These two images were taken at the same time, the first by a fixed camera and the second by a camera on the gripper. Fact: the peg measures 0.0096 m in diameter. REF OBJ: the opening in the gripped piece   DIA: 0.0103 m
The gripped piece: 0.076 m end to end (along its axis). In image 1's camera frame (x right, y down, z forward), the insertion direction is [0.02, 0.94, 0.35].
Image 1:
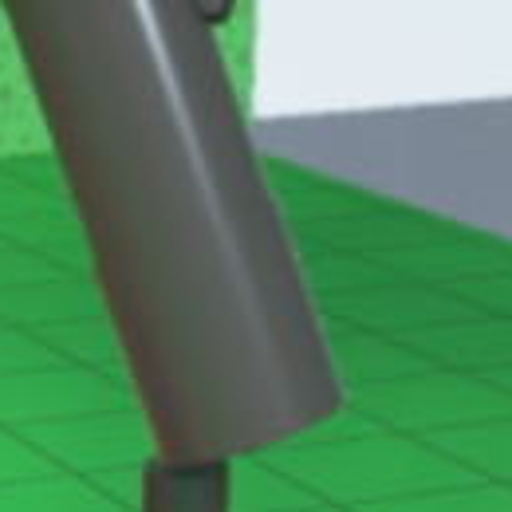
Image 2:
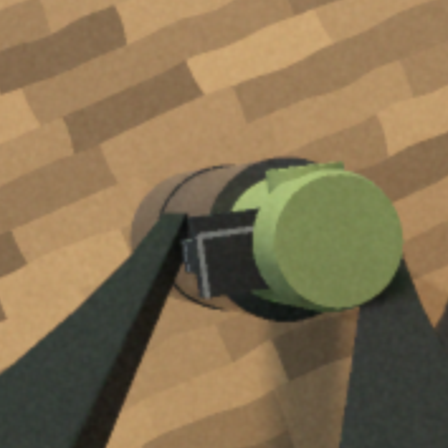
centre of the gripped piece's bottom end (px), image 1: (253, 431)
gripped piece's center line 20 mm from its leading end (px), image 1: (192, 257)
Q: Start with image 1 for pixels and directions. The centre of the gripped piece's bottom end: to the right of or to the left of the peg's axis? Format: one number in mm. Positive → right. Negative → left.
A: 7
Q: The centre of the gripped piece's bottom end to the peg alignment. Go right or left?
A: left
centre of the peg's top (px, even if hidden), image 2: (246, 237)
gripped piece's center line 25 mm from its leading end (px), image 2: (231, 237)
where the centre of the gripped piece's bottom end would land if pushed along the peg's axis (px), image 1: (252, 470)
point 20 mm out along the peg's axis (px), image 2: (225, 235)
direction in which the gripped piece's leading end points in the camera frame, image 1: [0.36, 0.91, 0.19]
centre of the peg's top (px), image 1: (187, 464)
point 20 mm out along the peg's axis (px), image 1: (193, 285)
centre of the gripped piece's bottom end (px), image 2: (197, 236)
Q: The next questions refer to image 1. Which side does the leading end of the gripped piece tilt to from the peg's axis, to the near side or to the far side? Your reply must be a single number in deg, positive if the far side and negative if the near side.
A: -5
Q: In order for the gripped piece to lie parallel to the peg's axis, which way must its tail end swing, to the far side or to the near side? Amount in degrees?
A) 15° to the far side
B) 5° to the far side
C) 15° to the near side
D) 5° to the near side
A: D
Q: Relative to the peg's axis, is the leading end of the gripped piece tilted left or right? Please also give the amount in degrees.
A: 21° right
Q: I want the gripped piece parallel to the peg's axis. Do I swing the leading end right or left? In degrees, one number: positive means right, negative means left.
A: -21
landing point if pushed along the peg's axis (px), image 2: (202, 237)
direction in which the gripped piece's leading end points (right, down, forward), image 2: [-0.37, 0.02, 0.93]
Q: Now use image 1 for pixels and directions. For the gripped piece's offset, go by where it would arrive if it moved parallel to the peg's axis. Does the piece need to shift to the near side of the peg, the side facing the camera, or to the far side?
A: far
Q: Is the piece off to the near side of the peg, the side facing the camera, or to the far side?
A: near
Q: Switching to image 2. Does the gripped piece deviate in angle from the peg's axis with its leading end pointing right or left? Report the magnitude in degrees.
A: 22° left
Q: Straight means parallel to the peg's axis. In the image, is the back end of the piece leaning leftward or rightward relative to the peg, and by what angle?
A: Rightward, 22°
